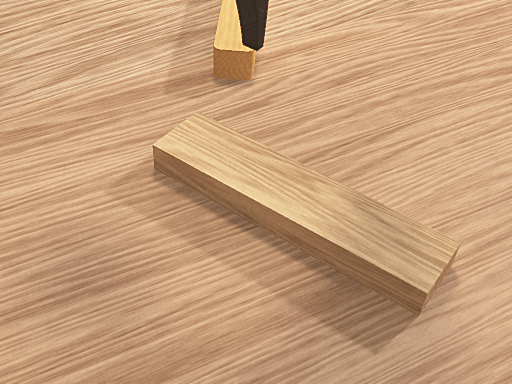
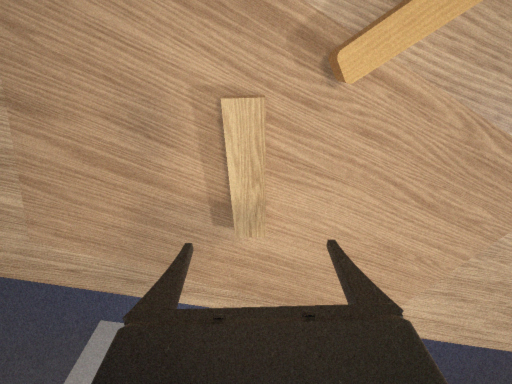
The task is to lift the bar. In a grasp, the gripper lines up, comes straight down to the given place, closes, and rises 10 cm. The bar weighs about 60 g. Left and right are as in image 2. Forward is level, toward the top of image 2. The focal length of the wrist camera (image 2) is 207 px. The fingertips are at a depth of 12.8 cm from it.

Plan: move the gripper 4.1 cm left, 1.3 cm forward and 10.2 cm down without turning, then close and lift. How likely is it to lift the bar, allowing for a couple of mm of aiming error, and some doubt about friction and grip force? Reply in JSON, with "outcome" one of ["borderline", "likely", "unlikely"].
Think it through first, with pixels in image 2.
Open fingertips: [174, 160] and [257, 158]
Their height above the table: 0.9 cm
Way in: a finger hits the bar at [257, 163].
Answer: {"outcome": "unlikely"}

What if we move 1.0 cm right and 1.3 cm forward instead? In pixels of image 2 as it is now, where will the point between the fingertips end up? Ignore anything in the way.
[277, 228]

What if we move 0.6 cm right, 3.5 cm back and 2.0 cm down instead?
[266, 255]

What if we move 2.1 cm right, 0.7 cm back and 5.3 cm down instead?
[282, 203]

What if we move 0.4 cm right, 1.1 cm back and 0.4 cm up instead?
[265, 261]
